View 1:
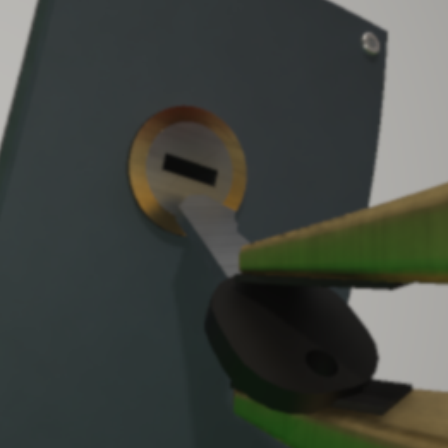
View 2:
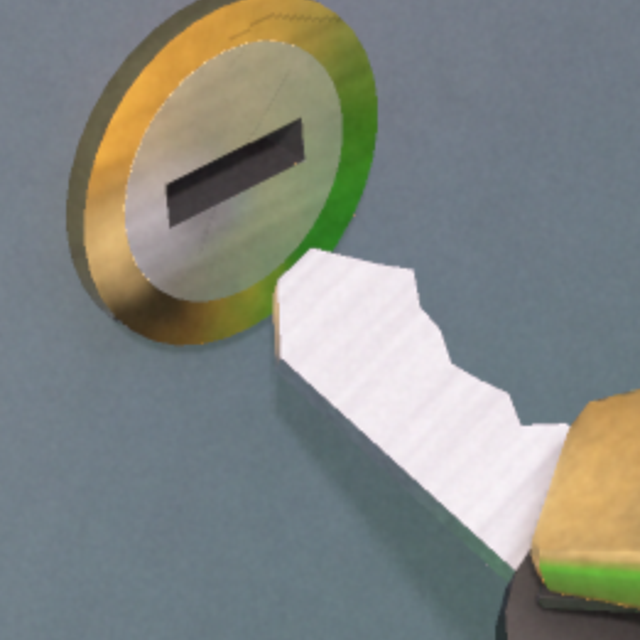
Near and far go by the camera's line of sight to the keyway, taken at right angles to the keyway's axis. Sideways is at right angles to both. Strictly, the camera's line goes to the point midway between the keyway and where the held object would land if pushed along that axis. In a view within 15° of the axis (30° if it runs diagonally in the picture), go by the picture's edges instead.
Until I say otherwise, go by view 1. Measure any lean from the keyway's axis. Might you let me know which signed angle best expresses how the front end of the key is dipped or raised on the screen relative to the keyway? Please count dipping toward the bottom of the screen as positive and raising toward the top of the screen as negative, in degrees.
-34°

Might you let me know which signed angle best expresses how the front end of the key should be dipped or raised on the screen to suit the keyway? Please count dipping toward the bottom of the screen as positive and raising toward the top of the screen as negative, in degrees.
+34°

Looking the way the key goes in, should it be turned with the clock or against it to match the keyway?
With it

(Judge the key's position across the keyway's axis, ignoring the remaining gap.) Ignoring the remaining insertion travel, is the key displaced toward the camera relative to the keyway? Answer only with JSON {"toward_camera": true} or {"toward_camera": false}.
{"toward_camera": true}

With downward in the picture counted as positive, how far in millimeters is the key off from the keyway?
+4.6 mm
